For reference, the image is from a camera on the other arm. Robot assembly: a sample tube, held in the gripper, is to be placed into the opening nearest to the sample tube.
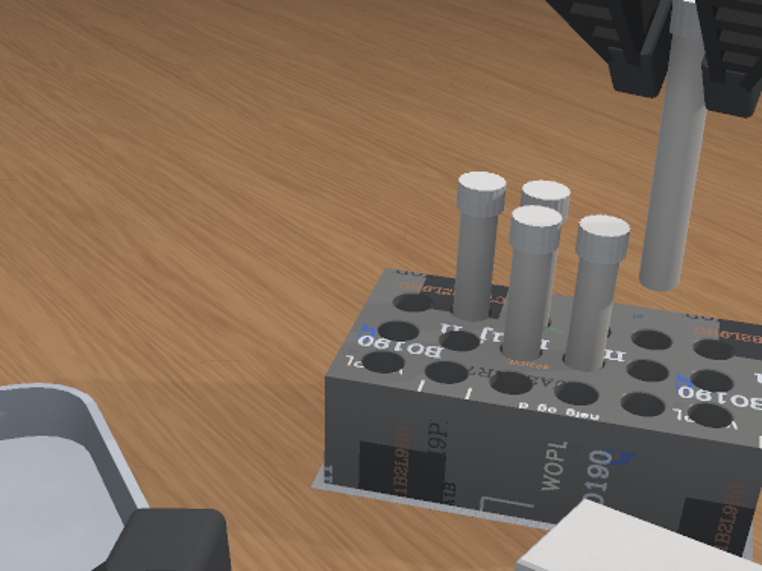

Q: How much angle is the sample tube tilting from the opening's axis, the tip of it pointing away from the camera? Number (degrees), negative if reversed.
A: -1

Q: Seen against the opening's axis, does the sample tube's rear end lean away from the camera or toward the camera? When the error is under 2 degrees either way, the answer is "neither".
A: neither

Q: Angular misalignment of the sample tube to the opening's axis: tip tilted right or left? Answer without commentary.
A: right

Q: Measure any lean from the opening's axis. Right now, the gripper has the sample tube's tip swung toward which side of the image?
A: Right

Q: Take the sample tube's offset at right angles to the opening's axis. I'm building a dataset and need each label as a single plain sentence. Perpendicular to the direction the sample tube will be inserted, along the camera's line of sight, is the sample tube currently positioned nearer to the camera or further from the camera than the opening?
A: It is positioned further from the camera.

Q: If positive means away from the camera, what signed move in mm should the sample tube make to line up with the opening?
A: -1.4 mm
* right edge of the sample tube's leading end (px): (676, 285)
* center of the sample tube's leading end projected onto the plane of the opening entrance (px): (642, 366)
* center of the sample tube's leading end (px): (658, 283)
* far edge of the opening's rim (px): (649, 359)
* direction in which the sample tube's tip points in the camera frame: [-0.02, 0.81, 0.58]
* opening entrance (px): (647, 370)
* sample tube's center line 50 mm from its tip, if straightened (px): (697, 76)
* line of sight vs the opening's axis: 60 degrees

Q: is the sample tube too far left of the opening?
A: yes
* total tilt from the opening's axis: 2 degrees
